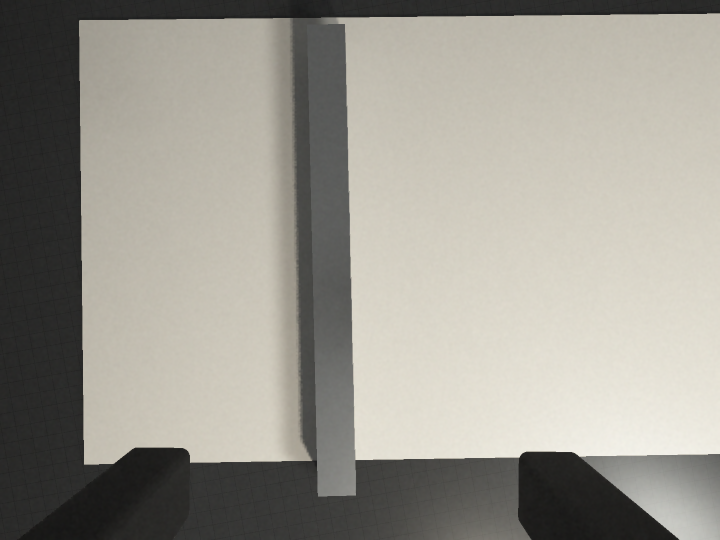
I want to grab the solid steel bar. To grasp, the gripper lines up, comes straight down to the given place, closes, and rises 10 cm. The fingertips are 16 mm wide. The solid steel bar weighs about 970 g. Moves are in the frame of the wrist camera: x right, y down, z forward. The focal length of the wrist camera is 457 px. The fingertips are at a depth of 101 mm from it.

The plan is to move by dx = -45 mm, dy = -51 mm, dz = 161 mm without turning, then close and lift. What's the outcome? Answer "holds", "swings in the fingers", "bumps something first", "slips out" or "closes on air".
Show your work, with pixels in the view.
Open fingertips: (218, 261) and (342, 262)
Their height above the table: 15 mm
Way in: a finger hits the solid steel bar at (350, 251).
Answer: bumps something first
